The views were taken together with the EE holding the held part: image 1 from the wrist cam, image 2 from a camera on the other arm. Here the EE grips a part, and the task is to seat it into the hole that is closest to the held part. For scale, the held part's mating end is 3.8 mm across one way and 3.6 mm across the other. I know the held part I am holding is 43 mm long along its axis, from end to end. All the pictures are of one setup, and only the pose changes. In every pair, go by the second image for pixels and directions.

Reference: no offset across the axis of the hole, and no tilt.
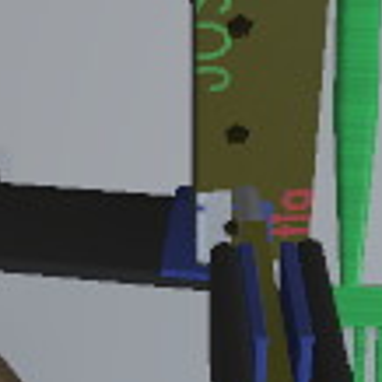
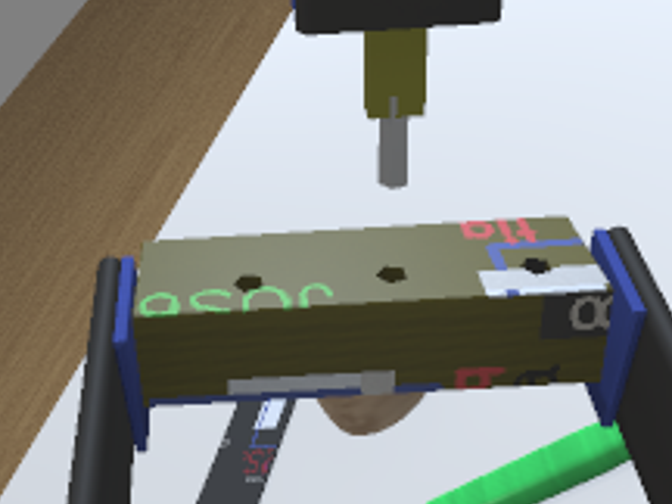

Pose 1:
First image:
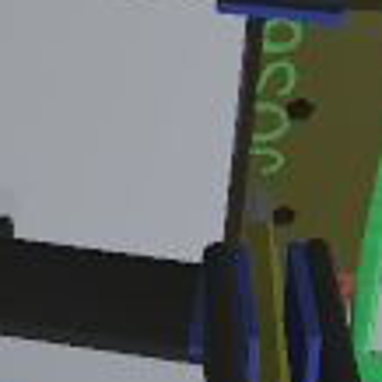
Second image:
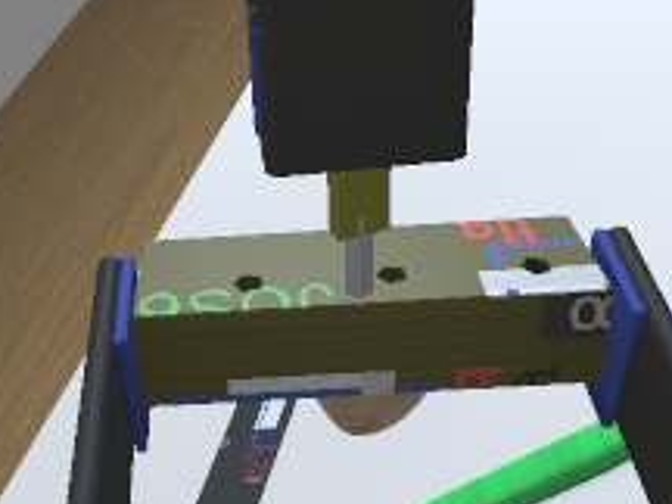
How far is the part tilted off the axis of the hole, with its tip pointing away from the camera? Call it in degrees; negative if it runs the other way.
+4
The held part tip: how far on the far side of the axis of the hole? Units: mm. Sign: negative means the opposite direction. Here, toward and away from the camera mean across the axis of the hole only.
-5.1
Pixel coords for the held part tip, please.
(358, 290)
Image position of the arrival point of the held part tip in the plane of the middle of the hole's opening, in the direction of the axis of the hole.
(358, 295)

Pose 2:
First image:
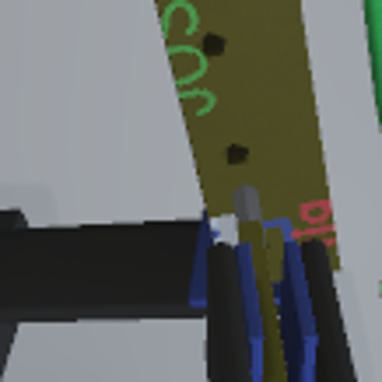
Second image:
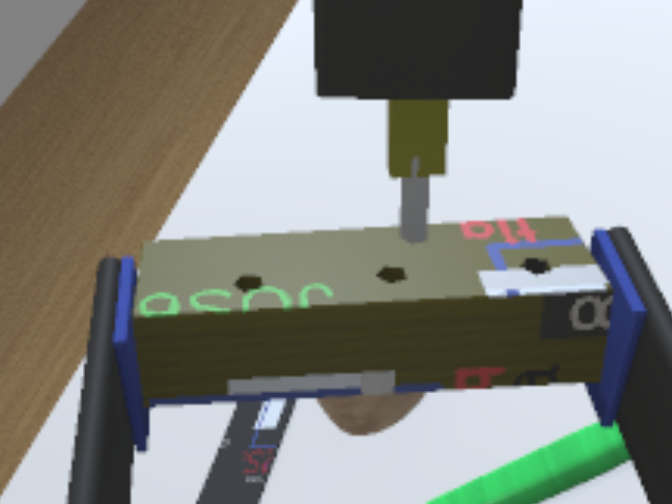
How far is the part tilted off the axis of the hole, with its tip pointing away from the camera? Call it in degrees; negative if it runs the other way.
0
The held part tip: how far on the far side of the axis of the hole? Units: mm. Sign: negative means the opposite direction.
+1.0
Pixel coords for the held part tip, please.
(414, 237)
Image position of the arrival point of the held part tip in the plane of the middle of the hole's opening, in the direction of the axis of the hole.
(413, 271)

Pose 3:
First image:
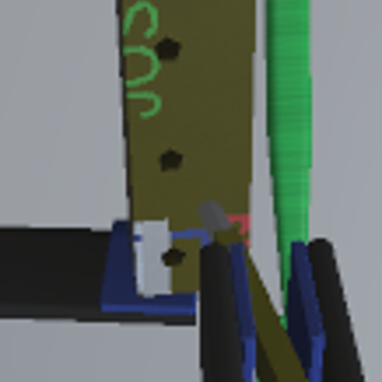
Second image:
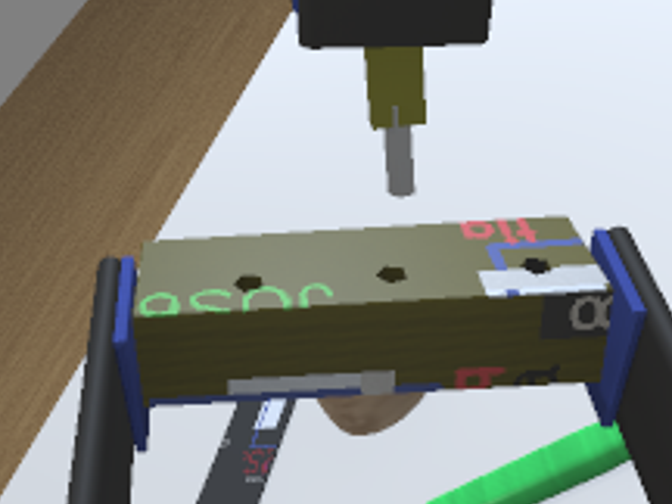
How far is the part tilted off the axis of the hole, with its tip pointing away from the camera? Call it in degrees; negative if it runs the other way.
-5
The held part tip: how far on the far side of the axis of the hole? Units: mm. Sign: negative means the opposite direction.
+4.9
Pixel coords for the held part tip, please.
(402, 192)
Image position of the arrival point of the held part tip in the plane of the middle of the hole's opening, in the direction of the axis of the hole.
(400, 255)

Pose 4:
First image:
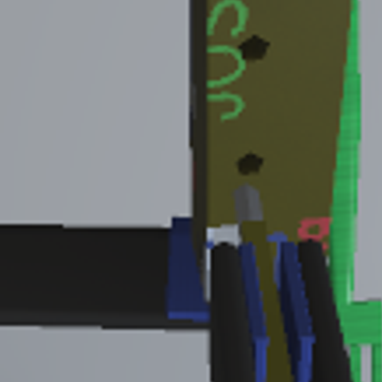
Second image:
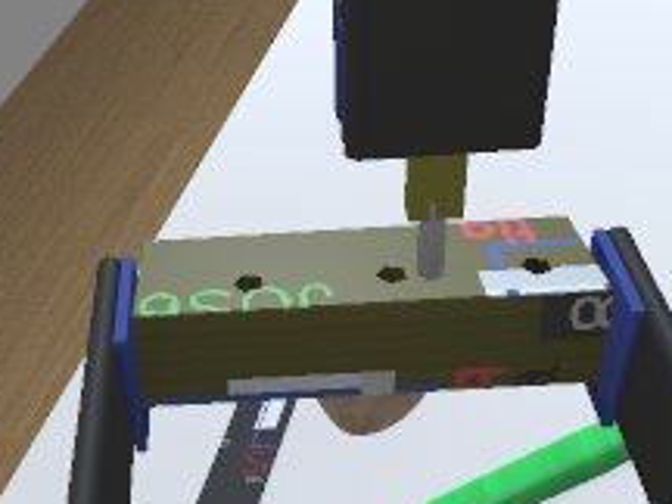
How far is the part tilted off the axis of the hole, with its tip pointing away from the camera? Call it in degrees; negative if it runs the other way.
+6
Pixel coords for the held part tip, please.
(430, 272)
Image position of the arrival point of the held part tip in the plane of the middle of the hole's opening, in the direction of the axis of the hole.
(430, 274)

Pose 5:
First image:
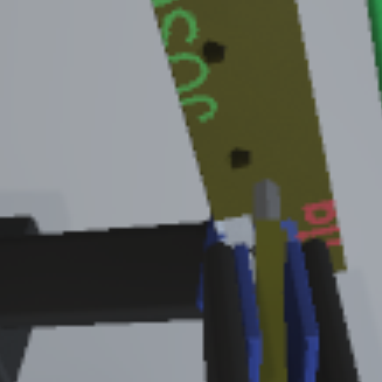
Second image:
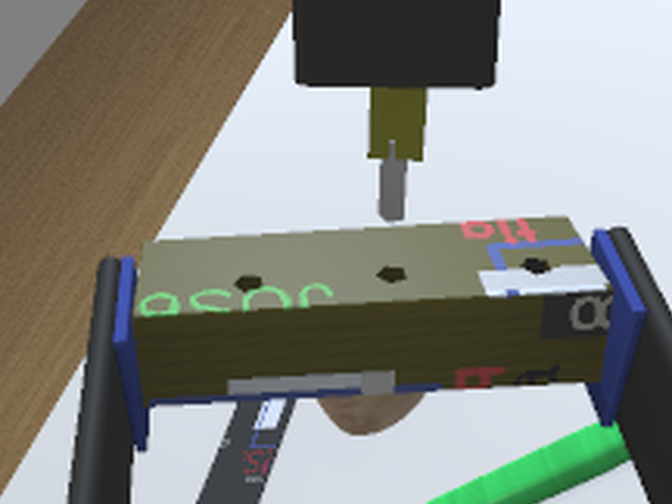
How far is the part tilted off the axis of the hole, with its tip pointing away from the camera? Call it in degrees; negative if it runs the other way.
+6
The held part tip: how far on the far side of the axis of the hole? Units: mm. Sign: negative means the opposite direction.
+3.4
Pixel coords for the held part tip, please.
(392, 215)
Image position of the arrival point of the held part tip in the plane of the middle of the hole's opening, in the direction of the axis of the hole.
(391, 261)
